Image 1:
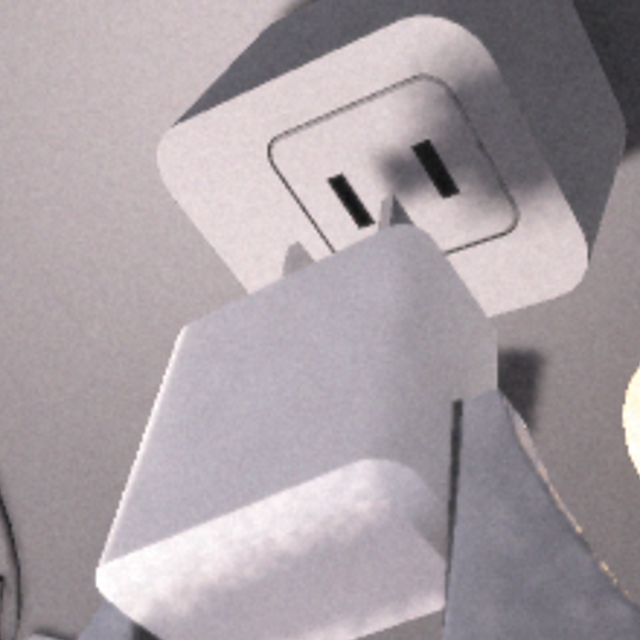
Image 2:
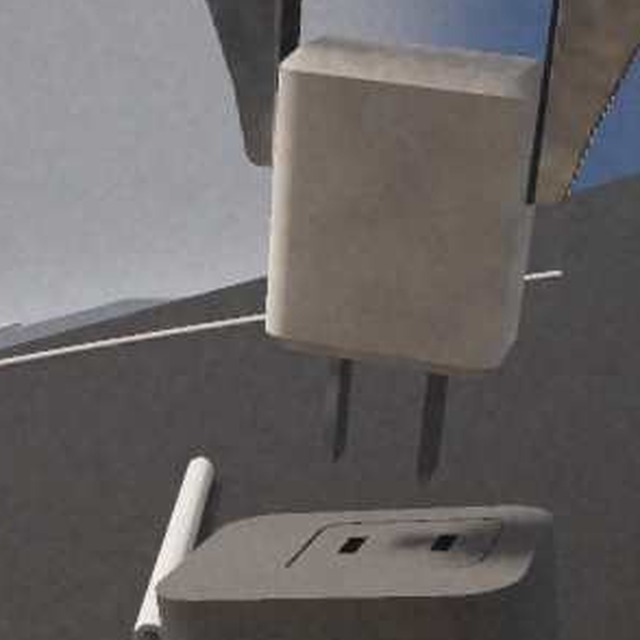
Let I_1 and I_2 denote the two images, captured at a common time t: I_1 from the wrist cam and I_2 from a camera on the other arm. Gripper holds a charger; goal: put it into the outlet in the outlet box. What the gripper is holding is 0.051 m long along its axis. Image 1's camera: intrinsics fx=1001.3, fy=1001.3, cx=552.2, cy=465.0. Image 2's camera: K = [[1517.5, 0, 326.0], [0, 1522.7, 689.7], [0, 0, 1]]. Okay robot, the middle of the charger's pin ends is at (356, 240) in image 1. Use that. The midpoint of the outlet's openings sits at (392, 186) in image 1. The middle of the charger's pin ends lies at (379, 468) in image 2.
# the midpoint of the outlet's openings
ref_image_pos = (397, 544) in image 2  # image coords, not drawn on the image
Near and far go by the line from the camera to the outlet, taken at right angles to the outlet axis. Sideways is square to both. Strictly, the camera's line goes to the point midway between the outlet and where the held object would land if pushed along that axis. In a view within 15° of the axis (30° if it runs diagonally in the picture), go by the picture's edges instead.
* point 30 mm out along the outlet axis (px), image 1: (299, 342)
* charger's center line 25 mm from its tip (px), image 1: (331, 384)
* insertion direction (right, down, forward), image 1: [0.20, -0.71, 0.67]
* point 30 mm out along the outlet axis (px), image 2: (374, 315)
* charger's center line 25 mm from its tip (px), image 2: (398, 278)
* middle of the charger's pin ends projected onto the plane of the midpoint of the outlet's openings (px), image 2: (387, 545)
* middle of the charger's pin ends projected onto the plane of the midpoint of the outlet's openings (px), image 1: (385, 191)

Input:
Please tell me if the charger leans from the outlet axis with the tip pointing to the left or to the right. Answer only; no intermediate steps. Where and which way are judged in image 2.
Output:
left

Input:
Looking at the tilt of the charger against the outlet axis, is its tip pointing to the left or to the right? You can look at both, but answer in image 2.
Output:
left

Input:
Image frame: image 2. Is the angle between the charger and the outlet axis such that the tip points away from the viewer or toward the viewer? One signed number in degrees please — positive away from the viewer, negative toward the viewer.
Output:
+9.1

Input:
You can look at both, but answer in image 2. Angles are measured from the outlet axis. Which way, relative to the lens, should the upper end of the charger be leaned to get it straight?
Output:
Away from the lens

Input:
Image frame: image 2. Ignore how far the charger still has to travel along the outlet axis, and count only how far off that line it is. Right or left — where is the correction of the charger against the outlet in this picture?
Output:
Right

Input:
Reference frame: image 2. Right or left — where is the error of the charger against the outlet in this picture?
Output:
Left

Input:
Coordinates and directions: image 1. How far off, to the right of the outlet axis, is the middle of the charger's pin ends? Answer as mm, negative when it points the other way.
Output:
-0.4
